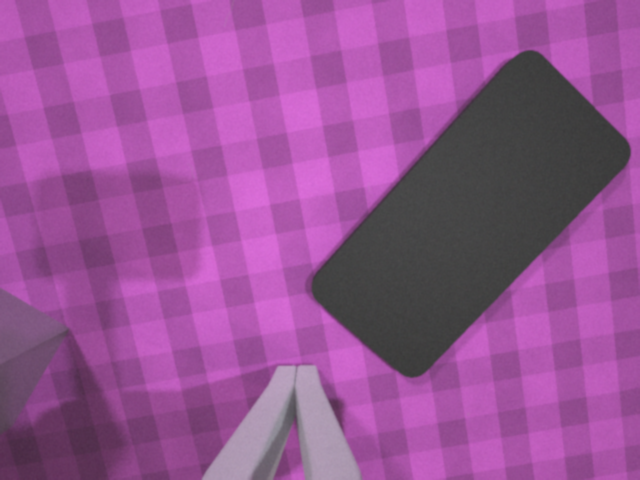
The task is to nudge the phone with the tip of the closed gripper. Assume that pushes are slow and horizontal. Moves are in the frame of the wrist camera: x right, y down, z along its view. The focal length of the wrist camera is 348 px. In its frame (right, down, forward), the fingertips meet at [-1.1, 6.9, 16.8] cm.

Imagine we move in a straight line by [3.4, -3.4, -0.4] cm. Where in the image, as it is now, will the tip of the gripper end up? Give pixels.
[368, 314]

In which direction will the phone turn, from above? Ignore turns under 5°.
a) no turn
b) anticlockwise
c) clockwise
a

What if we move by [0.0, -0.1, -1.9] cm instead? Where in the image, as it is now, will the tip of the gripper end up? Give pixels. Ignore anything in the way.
[294, 398]
